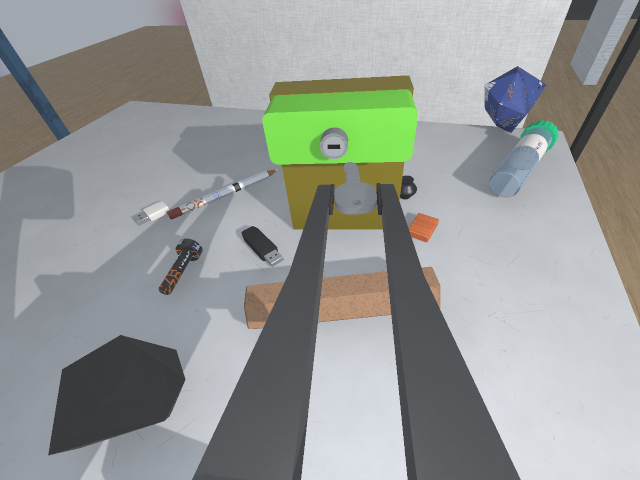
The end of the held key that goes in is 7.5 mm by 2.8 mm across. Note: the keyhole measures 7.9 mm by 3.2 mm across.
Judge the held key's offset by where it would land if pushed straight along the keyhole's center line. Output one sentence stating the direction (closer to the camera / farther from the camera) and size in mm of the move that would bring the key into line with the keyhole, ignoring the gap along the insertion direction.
Move it 5.4 mm farther from the camera.

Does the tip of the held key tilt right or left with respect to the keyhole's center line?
Left

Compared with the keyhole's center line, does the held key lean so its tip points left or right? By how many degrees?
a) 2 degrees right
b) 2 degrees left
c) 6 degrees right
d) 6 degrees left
d

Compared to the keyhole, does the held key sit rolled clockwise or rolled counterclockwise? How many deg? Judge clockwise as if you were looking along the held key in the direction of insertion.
0 degrees

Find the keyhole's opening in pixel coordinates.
(333, 146)

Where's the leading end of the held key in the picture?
(349, 164)

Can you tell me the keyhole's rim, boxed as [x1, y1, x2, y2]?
[327, 144, 340, 149]

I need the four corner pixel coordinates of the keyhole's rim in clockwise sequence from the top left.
(327, 144), (340, 144), (340, 148), (327, 149)

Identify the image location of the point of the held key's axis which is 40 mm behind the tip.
(357, 210)

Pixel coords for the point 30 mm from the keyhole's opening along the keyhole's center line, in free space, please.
(331, 173)

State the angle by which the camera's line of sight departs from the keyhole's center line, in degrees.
29 degrees

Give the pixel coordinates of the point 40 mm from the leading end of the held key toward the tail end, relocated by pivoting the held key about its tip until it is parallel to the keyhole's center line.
(348, 211)

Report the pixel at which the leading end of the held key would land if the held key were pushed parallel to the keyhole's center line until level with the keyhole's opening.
(350, 139)

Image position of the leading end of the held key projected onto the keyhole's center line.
(331, 171)

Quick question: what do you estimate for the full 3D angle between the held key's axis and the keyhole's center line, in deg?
6 degrees
